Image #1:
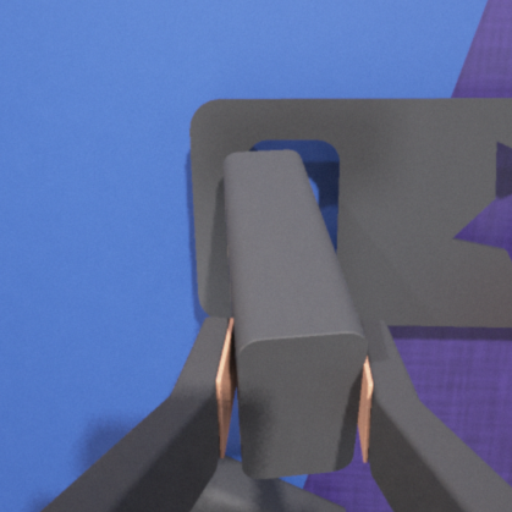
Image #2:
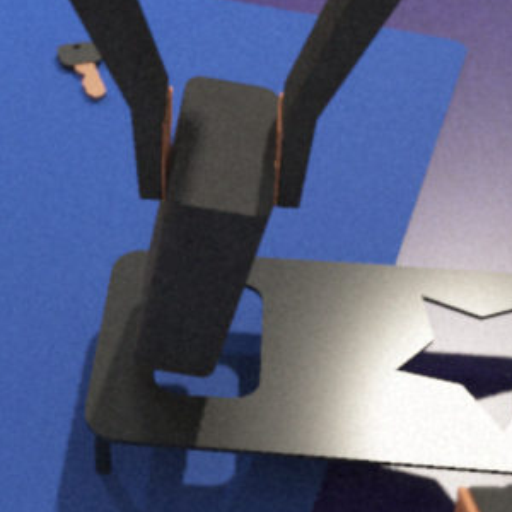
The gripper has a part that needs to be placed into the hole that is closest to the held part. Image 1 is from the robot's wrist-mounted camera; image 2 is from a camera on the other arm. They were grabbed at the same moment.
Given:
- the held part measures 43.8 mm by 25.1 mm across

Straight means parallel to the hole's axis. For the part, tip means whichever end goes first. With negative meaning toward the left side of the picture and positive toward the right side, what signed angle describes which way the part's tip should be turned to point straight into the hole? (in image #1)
+10°
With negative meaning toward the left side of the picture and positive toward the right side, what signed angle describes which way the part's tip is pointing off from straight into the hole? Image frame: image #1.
-10°
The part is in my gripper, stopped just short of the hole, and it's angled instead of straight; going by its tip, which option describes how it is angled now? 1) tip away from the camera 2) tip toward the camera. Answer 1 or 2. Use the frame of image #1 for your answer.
2
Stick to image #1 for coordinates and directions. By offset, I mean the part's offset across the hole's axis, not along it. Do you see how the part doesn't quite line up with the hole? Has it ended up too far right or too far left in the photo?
It's ended up too far left.
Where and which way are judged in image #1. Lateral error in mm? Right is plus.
-10.0 mm
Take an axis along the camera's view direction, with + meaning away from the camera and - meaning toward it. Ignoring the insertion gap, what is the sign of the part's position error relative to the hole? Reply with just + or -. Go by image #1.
-
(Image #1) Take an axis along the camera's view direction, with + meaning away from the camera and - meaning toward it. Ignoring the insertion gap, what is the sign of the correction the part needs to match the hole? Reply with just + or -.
+
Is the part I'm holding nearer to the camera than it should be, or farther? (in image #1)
It's nearer than it should be.
